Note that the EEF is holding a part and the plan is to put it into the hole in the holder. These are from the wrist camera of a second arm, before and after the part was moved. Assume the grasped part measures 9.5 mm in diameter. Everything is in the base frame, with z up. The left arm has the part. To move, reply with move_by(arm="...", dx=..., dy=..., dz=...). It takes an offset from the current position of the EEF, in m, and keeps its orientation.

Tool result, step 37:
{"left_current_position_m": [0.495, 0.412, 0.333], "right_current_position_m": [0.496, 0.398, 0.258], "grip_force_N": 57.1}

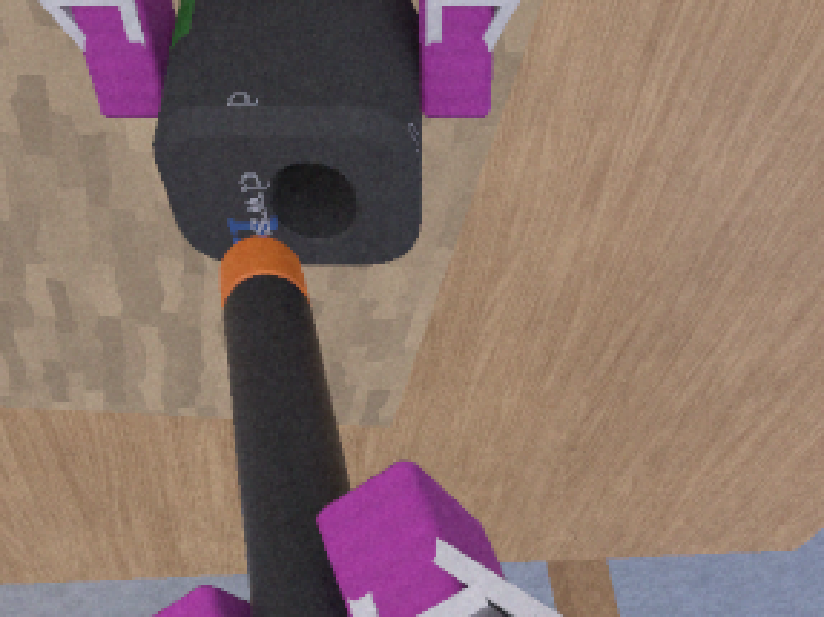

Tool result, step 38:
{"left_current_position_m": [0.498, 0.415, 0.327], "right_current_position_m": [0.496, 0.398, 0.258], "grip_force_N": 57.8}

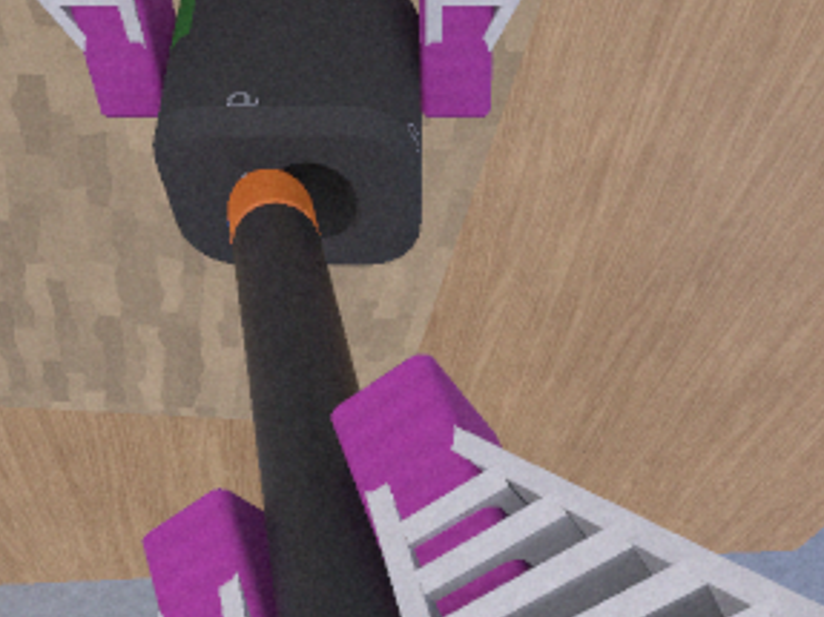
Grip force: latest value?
57.8 N
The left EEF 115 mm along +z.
move_by(arm="left", dx=0.000, dy=0.000, dz=0.115)
